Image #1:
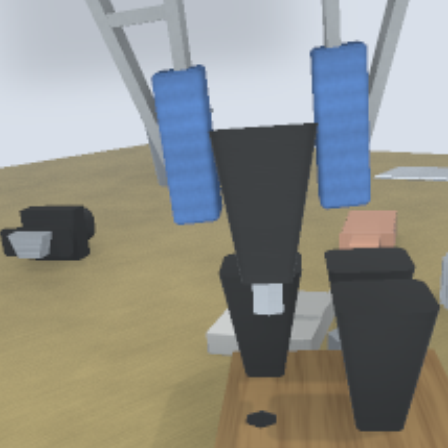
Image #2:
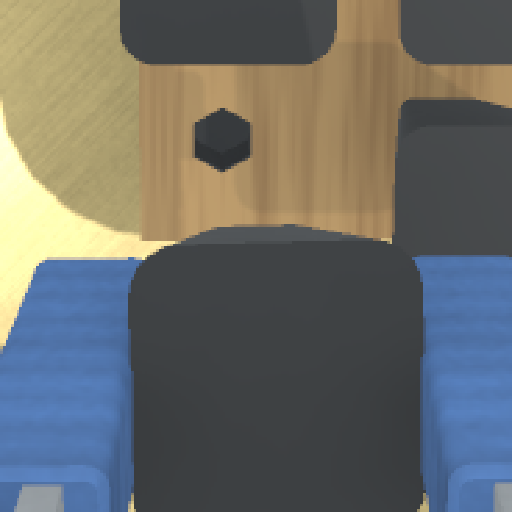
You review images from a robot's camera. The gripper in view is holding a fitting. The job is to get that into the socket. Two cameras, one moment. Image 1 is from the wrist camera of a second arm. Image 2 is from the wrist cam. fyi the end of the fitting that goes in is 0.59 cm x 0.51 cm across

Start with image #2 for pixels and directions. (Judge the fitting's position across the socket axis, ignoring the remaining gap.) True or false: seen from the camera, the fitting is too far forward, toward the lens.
False
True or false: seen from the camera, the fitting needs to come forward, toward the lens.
True
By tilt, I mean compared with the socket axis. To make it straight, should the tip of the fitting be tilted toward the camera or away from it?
The tip should be tilted 8° toward the camera.
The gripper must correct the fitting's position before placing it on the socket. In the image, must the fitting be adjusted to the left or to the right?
To the left
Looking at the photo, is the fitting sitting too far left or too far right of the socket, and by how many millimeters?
Too far right, 2 mm
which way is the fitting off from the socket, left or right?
right
